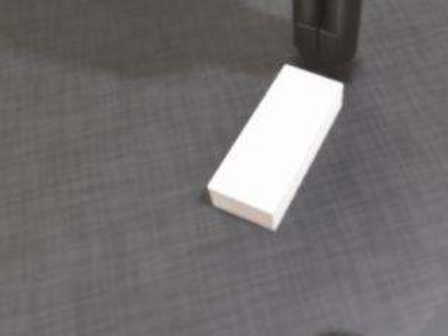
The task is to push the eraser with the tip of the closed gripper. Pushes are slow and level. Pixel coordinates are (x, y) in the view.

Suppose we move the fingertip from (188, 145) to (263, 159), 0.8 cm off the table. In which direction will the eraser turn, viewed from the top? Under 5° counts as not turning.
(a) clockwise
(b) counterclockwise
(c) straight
b
